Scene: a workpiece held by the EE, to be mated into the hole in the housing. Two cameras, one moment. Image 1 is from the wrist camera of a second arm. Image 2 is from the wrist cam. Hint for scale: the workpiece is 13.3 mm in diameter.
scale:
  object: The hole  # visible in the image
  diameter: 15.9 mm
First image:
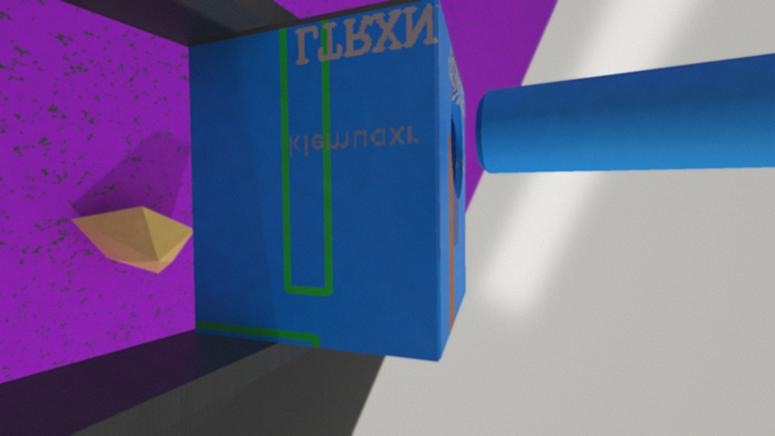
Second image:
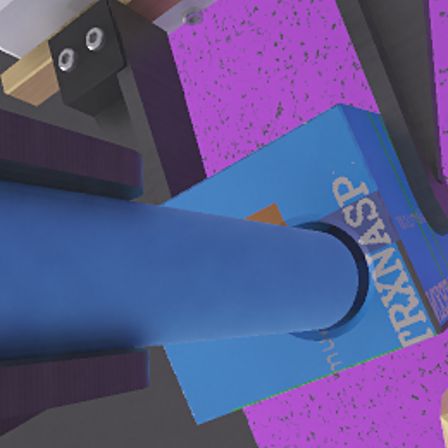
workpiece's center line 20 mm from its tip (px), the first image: [628, 122]
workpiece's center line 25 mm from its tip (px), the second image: [213, 277]
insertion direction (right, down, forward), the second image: [0.45, -0.14, 0.88]
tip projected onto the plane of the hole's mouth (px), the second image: [325, 277]
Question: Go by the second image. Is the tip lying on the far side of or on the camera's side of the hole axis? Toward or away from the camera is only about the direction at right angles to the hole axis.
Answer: camera's side
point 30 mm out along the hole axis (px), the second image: [214, 313]
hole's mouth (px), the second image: [312, 278]
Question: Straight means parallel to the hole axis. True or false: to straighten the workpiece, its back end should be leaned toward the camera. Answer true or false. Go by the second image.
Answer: true
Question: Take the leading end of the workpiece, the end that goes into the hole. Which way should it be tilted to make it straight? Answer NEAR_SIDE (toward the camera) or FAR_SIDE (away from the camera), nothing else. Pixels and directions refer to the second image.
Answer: FAR_SIDE
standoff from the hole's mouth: 4.0 mm
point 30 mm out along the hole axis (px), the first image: [673, 130]
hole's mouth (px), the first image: [457, 145]
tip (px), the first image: [482, 133]
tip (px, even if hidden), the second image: [315, 280]
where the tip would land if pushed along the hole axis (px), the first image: [458, 135]
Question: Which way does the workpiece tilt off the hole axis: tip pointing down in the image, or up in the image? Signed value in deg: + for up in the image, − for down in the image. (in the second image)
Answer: -9
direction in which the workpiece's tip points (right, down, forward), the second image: [0.54, 0.00, 0.84]
